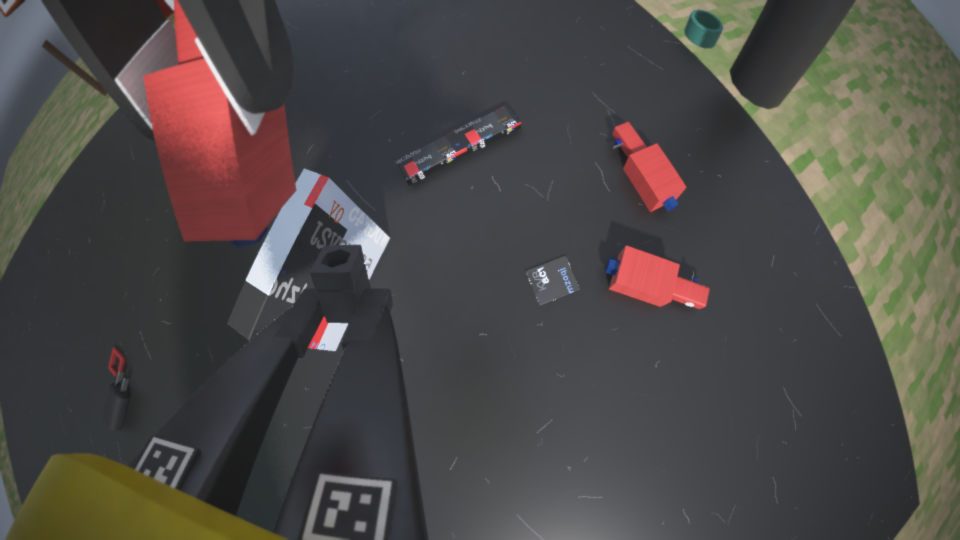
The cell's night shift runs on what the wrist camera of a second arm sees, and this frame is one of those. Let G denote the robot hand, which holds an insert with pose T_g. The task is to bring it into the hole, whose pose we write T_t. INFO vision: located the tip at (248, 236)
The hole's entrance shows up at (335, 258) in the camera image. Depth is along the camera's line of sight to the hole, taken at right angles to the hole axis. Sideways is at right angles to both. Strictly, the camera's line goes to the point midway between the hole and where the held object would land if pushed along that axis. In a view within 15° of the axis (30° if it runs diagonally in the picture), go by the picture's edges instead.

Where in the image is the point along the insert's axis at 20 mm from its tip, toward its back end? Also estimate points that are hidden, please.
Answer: (230, 161)
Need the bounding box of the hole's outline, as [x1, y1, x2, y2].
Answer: [321, 249, 350, 267]
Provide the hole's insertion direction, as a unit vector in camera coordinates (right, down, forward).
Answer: [0.00, 0.79, 0.61]
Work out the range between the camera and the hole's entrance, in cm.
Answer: 13.7 cm
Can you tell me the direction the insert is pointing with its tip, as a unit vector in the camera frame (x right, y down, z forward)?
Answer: [-0.05, 0.82, 0.57]
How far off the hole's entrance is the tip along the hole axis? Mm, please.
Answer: 29.7 mm
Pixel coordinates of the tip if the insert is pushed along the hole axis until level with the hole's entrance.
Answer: (283, 322)
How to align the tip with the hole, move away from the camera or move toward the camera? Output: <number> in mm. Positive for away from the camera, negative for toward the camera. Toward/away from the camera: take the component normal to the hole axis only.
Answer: 23.2
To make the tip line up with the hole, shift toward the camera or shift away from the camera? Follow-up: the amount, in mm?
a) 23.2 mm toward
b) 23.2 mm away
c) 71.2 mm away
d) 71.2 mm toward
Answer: b
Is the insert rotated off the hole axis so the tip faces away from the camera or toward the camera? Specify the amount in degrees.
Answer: Toward, 1°
